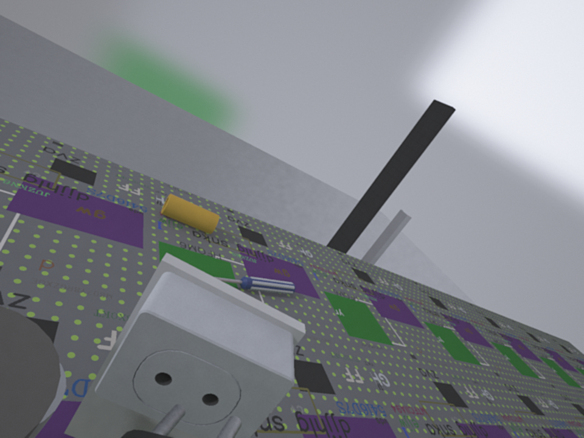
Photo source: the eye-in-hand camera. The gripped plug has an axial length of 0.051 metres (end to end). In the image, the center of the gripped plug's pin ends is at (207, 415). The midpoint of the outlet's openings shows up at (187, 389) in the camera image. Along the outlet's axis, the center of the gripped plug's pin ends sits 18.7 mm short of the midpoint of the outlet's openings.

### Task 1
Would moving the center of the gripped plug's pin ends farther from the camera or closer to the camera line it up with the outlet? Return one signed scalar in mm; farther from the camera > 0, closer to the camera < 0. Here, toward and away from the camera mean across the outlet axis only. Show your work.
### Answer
Tip at (207, 415), outlet at (187, 389)
Gap along the axis ≈ 18.7 mm
Pushed straight in, it lands at (218, 369)
Its miss has a component of 26.0 px closer to the camera
Scale that way ≈ 2.12 px/mm
Offset = 26.0 / 2.12 = 12.3 mm
Final answer: 12.3
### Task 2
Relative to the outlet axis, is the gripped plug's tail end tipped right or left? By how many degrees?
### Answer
20° left
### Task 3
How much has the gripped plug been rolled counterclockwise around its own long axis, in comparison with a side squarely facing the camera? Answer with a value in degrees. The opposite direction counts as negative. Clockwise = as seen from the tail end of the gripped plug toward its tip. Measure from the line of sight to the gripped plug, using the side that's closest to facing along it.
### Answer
34
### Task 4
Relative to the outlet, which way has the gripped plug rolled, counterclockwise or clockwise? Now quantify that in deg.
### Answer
34° counterclockwise
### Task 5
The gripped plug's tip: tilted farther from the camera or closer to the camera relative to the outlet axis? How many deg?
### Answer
7° farther
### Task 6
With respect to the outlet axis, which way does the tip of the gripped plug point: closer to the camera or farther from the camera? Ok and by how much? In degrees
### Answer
7° farther
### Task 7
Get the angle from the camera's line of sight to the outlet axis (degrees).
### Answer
48
